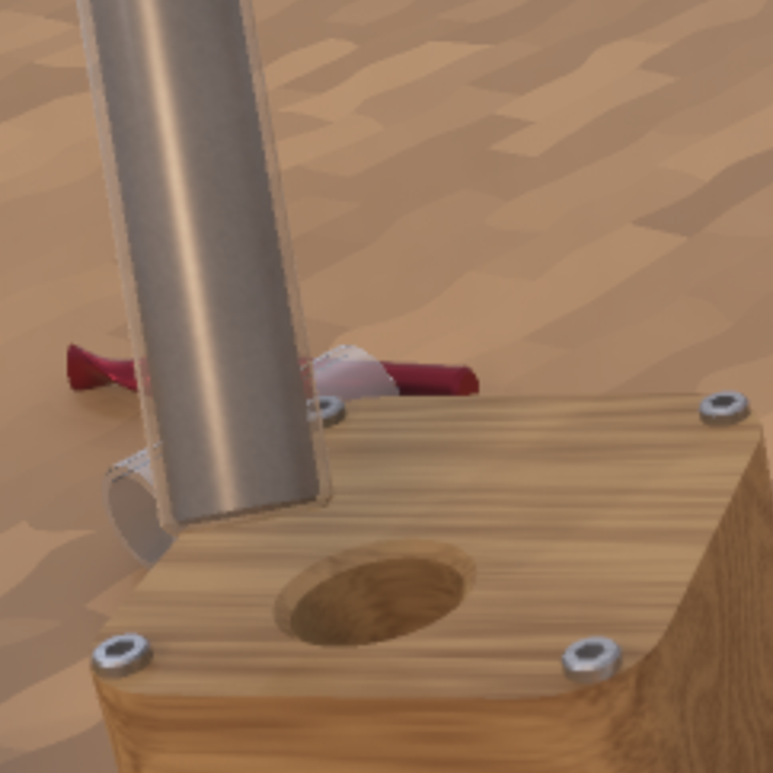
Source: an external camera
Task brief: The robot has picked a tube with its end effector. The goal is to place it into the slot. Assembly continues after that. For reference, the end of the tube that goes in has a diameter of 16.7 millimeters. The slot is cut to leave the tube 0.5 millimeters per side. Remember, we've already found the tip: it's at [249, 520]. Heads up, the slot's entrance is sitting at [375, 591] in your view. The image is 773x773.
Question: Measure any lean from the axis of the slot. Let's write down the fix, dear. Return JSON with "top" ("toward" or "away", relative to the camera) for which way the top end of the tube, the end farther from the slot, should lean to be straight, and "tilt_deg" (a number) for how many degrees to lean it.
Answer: {"top": "toward", "tilt_deg": 29}
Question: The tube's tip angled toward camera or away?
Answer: toward
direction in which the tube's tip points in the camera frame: [0.19, 0.98, -0.09]
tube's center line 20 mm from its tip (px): [217, 321]
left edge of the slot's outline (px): [288, 613]
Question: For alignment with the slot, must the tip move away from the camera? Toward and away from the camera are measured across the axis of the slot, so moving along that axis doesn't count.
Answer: yes
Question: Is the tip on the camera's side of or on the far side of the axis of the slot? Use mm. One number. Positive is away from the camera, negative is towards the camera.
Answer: -2.9
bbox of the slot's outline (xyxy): [287, 546, 462, 638]
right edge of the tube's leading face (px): [327, 506]
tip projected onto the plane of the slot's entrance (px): [276, 630]
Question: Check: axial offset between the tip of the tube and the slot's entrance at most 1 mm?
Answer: no
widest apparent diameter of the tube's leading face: 158 px
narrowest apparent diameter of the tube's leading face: 5 px
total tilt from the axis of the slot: 29 degrees
